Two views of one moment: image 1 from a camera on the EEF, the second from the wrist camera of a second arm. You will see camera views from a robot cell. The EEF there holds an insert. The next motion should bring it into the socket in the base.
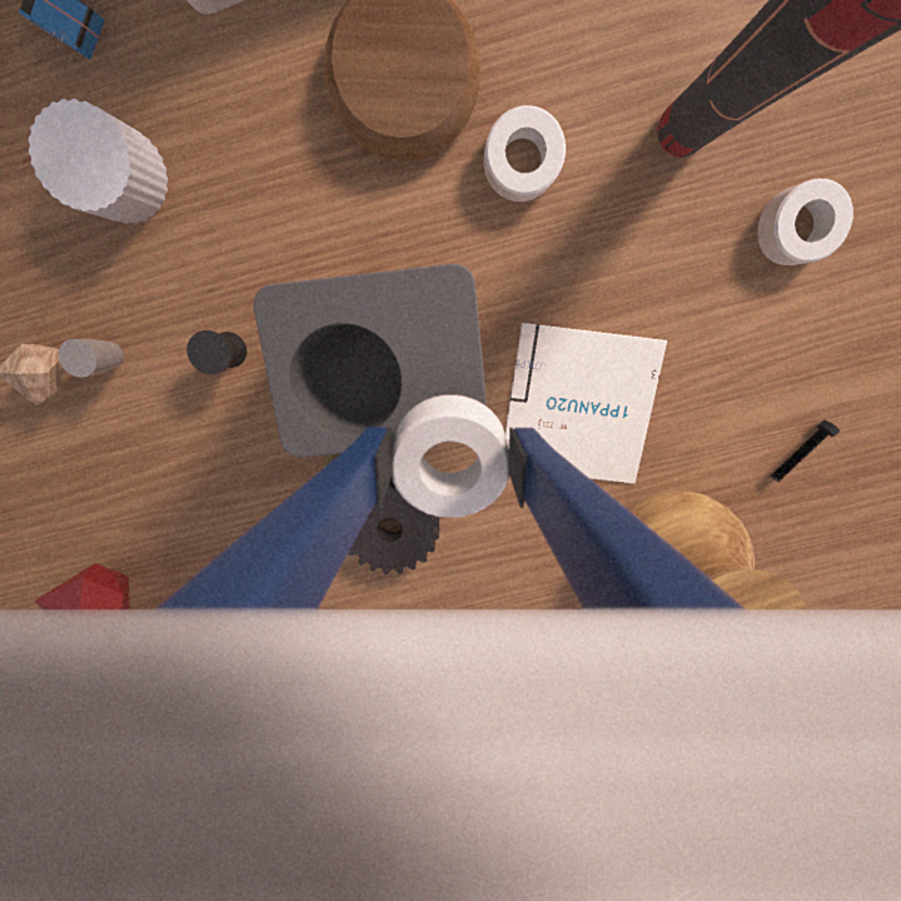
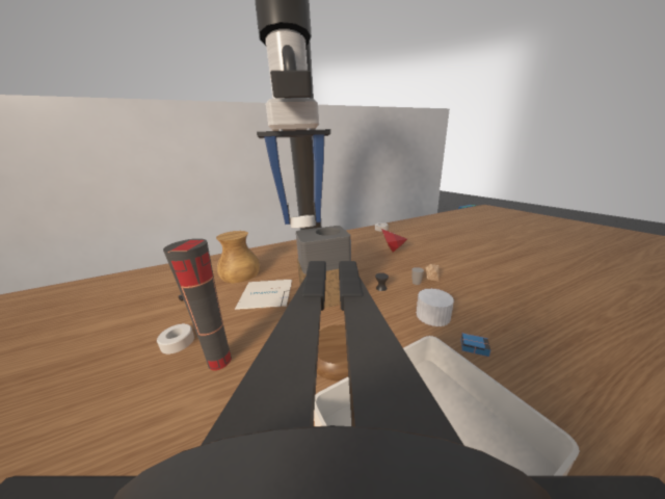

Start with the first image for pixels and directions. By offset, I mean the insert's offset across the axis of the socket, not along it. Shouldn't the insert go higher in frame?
Yes
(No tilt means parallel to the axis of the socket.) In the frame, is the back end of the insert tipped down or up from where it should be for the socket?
down
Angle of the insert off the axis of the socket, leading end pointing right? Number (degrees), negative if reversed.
0
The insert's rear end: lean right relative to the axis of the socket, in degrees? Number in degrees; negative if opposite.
0
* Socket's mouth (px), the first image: x=345, y=381
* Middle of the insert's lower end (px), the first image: x=450, y=447
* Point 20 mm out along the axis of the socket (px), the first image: x=331, y=389
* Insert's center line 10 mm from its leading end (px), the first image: x=450, y=462
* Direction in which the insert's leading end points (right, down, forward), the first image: [0.00, -0.45, 0.89]
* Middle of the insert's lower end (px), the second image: x=303, y=226
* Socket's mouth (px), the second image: x=328, y=231
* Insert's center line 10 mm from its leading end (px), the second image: x=302, y=219
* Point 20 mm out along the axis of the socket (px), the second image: x=327, y=217
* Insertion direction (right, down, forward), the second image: [0.04, 0.93, 0.38]
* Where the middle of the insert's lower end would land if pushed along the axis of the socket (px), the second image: x=303, y=229
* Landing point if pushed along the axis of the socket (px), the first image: x=450, y=443
